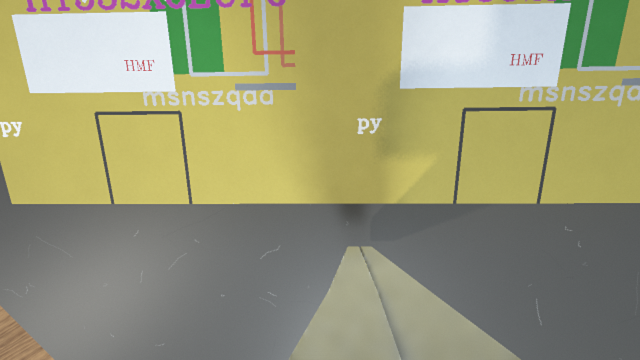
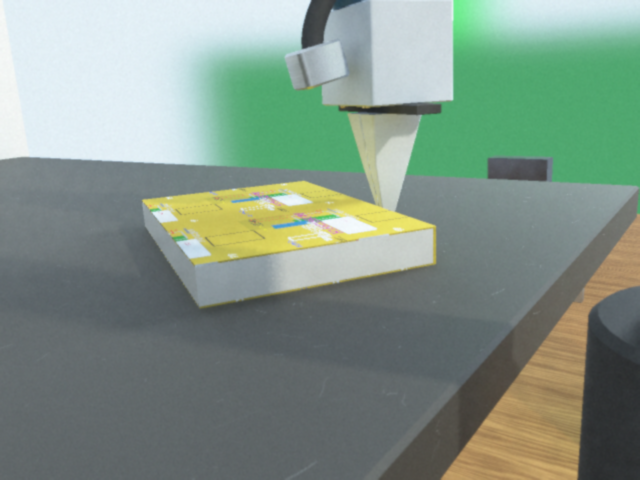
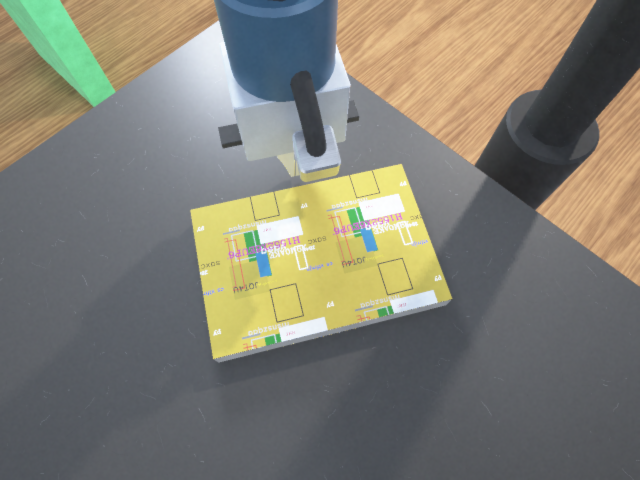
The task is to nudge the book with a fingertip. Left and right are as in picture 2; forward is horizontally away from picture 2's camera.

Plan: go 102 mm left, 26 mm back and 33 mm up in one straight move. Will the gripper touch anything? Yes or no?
Yes
